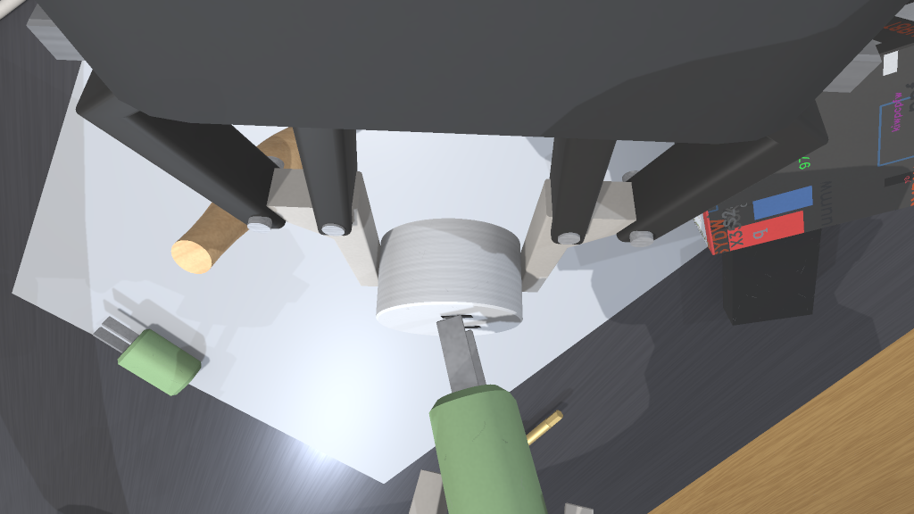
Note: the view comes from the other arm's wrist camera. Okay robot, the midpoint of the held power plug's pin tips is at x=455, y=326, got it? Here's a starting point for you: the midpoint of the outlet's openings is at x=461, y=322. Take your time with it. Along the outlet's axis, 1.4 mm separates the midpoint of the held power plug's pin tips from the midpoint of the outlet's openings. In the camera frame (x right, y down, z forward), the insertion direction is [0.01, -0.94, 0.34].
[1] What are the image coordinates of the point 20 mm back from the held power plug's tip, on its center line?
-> x=473, y=403

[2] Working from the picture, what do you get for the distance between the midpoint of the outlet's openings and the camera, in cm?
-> 13.2 cm

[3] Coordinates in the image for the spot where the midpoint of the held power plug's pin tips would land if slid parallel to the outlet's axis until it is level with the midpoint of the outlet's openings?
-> x=455, y=320

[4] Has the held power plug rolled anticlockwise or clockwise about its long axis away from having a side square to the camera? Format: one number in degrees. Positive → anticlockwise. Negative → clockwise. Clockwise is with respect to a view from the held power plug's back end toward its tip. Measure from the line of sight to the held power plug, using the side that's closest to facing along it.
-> 9.5

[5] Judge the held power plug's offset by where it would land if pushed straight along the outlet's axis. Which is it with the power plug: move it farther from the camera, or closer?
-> Move it farther from the camera, 1.9 mm.

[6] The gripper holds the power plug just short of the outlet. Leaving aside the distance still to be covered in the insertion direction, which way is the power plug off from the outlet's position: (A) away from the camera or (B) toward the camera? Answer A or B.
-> B

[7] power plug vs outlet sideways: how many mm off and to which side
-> 1.8 mm, left

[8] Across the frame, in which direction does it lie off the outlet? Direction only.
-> left

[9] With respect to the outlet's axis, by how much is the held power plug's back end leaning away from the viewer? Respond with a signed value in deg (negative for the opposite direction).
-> -8.6
